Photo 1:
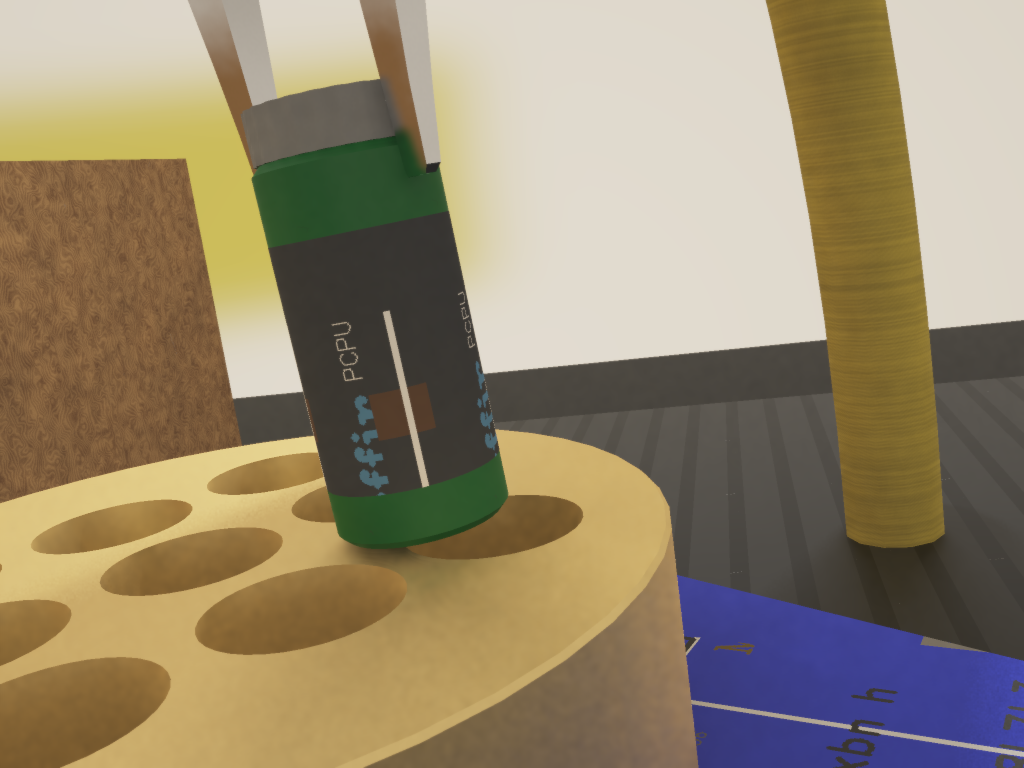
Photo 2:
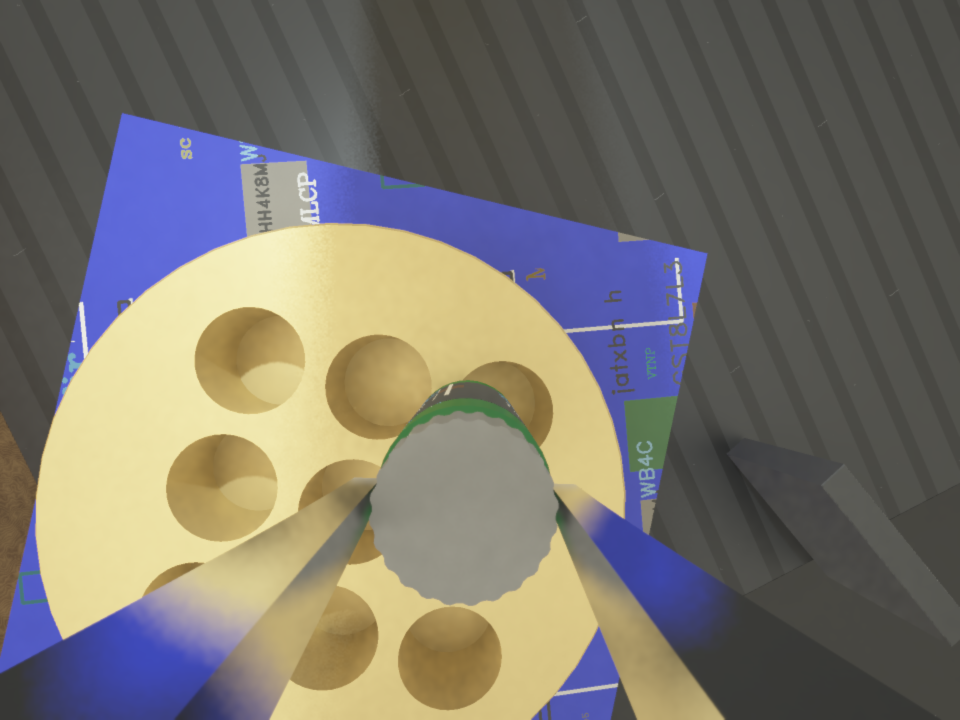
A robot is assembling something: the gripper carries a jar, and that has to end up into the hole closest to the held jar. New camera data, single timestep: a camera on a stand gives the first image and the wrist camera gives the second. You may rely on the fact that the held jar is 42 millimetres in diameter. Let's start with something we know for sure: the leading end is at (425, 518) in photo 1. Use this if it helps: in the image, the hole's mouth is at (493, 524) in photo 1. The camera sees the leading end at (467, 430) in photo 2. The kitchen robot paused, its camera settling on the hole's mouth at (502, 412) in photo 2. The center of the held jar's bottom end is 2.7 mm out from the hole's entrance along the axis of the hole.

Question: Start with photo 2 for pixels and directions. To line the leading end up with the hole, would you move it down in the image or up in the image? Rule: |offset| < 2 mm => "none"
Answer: up
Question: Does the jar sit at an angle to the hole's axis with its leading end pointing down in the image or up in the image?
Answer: up
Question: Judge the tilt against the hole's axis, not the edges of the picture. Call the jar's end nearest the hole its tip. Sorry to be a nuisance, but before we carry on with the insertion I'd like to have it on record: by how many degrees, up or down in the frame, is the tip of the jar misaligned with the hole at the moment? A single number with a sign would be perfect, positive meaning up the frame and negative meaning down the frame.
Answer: +2°
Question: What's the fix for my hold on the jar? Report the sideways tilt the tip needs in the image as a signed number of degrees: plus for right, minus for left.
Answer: -3°
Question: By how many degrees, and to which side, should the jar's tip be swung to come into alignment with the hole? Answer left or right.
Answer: 3 degrees, left
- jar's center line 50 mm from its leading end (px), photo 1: (379, 317)
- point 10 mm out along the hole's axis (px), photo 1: (487, 484)
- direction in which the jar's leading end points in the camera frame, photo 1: [0.20, 0.96, 0.18]
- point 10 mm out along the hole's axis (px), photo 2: (505, 415)
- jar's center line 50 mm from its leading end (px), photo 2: (466, 458)
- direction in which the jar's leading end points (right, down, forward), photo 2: [-0.02, -0.03, 1.00]
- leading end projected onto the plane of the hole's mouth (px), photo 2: (466, 429)
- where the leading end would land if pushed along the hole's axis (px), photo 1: (426, 529)
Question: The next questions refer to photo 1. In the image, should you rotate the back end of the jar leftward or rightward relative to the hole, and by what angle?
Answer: Rightward, 4°
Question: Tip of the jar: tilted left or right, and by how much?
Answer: Right by 4°
